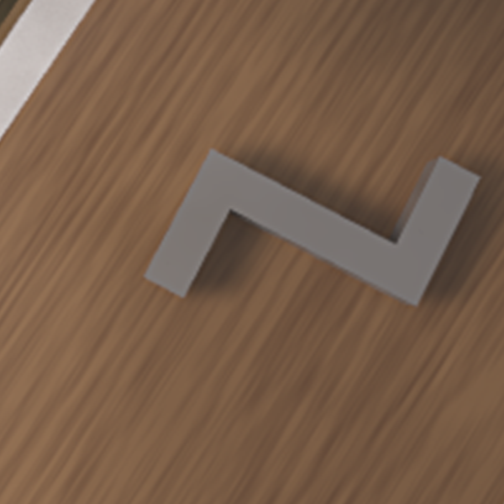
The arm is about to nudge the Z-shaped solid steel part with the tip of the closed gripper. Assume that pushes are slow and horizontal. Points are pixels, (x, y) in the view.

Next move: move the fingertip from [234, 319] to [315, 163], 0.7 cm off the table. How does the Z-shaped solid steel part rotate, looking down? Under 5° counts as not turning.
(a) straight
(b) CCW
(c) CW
c

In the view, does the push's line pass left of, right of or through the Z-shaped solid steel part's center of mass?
Left of it

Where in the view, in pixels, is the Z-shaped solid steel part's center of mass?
[309, 227]

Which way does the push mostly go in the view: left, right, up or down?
up
